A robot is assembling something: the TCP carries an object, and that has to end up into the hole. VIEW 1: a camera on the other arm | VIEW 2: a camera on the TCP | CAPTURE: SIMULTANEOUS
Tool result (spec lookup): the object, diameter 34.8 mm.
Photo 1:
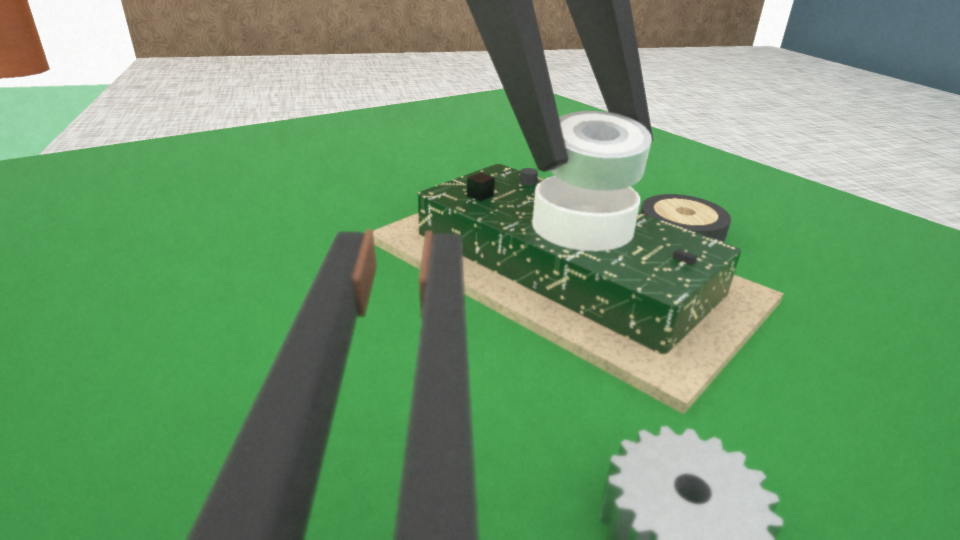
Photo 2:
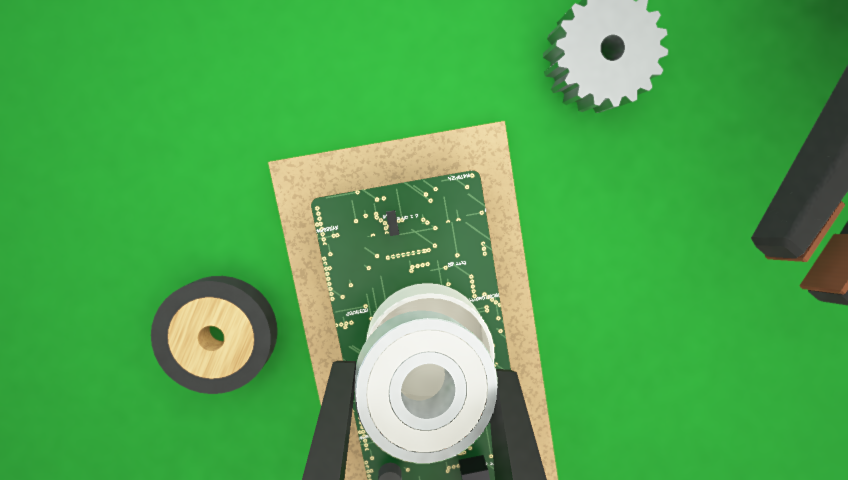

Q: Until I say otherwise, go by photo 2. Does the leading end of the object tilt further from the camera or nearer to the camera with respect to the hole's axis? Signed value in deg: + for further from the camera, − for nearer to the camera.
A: 6
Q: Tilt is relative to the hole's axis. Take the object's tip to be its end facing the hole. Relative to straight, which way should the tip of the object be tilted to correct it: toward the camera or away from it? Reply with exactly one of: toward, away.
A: toward
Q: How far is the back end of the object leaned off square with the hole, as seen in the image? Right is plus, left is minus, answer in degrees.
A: 7°
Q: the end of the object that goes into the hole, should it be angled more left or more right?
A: right
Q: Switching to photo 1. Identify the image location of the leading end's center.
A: [594, 164]
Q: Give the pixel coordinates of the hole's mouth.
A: [587, 192]
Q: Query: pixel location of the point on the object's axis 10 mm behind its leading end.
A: [599, 139]
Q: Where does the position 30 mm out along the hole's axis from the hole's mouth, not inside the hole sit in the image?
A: [599, 110]
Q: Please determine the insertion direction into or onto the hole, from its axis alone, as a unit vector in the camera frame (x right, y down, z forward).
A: [-0.03, 0.86, 0.51]
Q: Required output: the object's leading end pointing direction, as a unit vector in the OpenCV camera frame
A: [-0.03, 0.77, 0.64]
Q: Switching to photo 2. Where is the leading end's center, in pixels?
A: [420, 375]
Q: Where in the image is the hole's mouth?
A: [429, 358]
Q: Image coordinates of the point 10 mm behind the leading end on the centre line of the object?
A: [426, 387]
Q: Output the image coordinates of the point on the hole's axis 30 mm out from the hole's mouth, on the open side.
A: [439, 408]
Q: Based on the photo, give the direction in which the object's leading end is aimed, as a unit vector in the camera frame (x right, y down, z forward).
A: [-0.15, 0.00, 0.99]
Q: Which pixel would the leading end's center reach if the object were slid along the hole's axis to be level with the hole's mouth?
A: [418, 361]
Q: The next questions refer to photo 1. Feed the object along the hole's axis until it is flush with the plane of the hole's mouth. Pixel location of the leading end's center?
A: [591, 189]
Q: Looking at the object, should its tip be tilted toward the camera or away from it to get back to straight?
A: toward
